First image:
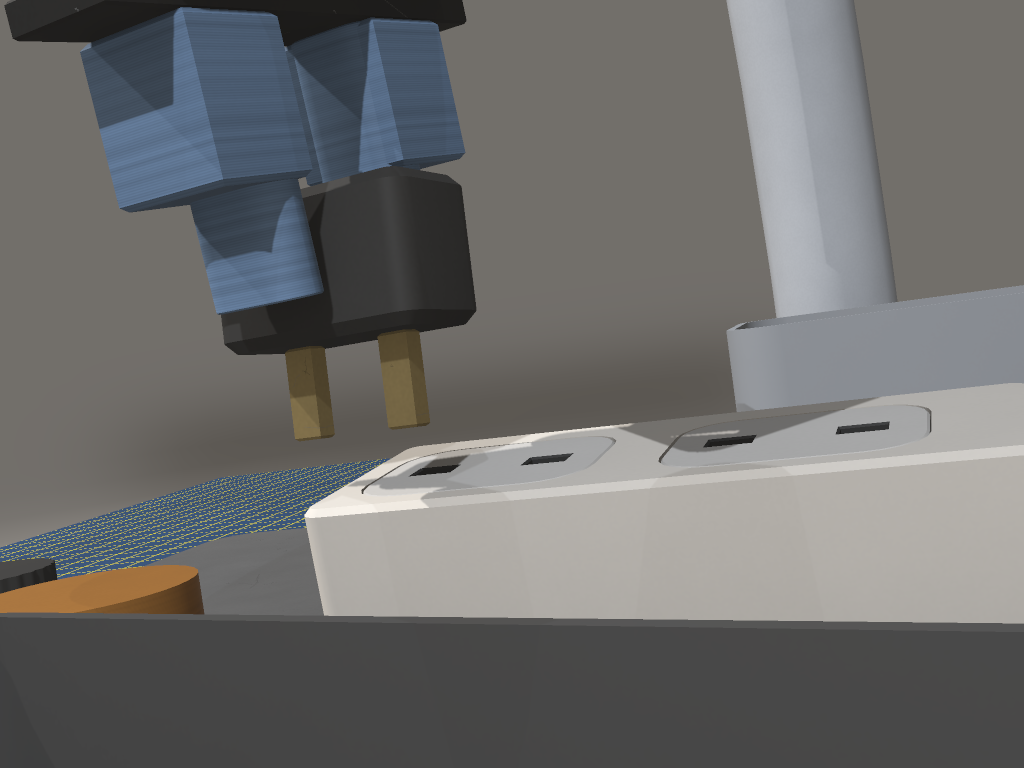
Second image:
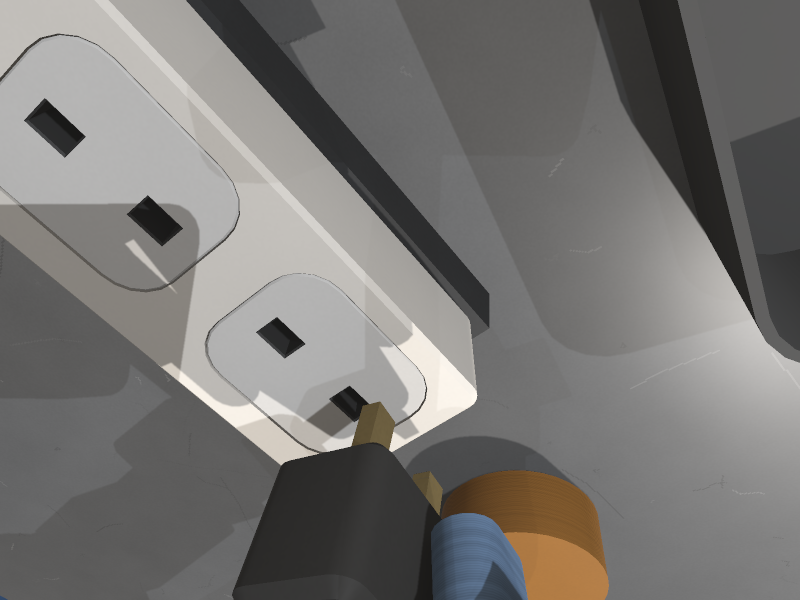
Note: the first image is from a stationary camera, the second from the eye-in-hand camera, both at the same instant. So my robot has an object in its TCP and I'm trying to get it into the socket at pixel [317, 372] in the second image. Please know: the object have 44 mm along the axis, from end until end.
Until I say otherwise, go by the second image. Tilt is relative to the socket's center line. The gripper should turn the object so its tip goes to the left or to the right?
So the tip goes to the left.
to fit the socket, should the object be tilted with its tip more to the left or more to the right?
left
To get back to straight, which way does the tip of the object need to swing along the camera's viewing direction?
Away from the camera
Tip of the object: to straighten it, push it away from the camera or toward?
Away
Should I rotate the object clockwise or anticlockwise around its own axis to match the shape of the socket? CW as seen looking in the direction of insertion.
anticlockwise
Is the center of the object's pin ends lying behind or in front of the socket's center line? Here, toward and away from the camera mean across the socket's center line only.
behind
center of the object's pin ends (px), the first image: (361, 433)
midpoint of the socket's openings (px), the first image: (490, 464)
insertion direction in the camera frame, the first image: [0.17, 0.98, 0.14]
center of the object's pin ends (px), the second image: (405, 447)
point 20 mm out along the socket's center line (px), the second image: (301, 438)
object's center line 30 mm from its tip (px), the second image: (377, 585)
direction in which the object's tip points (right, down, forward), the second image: [0.15, -0.60, 0.78]
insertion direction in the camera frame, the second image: [0.03, -0.51, 0.86]
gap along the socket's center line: 9.7 mm
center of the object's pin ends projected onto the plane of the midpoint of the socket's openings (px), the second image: (406, 416)
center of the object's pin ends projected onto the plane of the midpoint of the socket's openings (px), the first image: (371, 485)
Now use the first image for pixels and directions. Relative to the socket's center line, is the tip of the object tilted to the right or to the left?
left
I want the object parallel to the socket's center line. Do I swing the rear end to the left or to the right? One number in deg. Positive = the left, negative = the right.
4
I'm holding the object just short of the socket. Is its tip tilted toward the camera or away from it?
Toward the camera.
